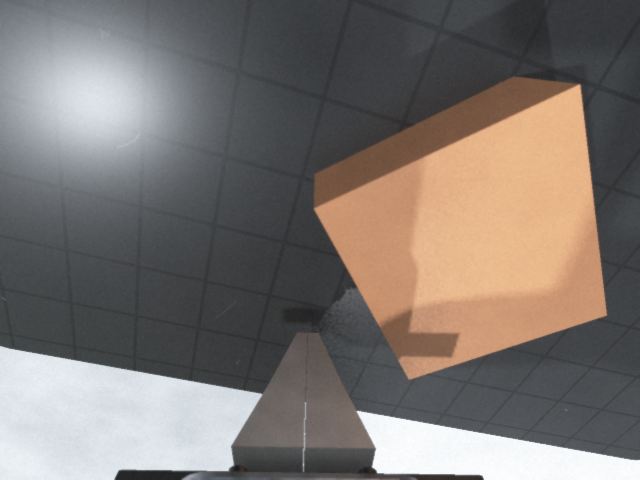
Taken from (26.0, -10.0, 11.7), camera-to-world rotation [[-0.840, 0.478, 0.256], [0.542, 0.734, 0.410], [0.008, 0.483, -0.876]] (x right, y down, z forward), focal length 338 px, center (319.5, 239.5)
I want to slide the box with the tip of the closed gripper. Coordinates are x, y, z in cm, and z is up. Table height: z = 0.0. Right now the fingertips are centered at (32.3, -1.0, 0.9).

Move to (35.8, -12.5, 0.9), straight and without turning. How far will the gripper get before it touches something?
All the way

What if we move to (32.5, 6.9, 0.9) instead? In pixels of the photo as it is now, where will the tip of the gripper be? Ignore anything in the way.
(385, 432)

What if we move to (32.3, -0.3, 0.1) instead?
(316, 336)
